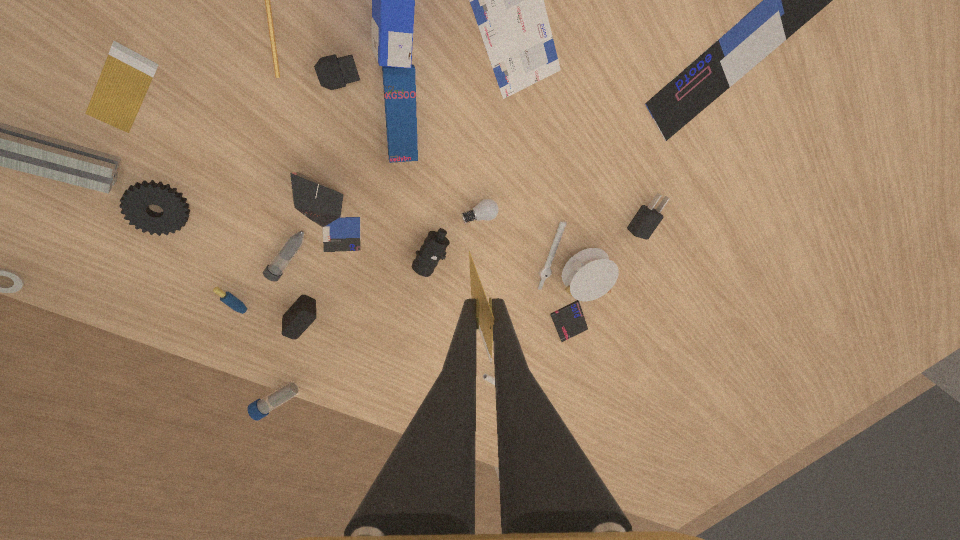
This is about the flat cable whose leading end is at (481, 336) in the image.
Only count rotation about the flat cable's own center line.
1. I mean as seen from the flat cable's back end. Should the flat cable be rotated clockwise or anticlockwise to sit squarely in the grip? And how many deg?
Clockwise, 18 deg
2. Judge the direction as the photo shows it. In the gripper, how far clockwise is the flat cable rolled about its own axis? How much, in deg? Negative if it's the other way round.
-18
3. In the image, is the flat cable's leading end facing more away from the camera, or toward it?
Away
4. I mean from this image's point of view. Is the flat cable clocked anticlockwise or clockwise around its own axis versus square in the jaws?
Anticlockwise
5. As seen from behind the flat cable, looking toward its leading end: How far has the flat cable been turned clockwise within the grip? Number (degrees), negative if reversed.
-18
